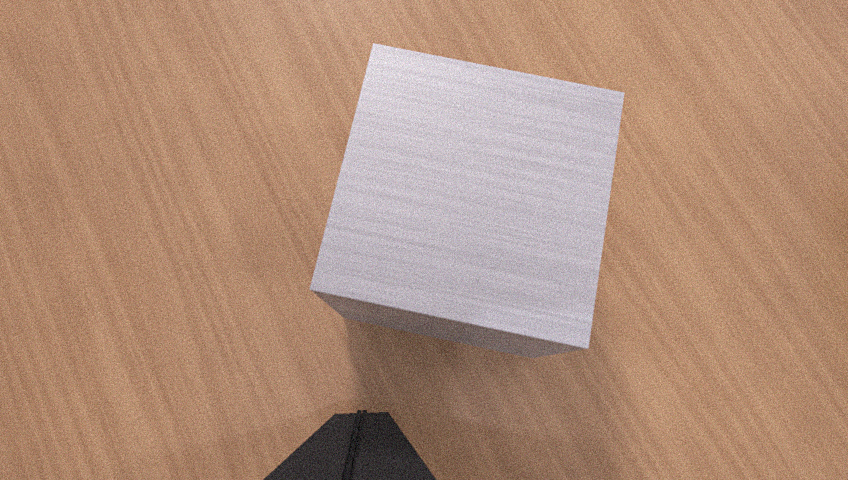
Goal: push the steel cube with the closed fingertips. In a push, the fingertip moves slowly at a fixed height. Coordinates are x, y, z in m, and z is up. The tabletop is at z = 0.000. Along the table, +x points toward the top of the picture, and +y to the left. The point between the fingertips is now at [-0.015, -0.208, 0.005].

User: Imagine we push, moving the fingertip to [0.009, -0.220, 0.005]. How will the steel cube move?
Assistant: It slides along with almost no turn.
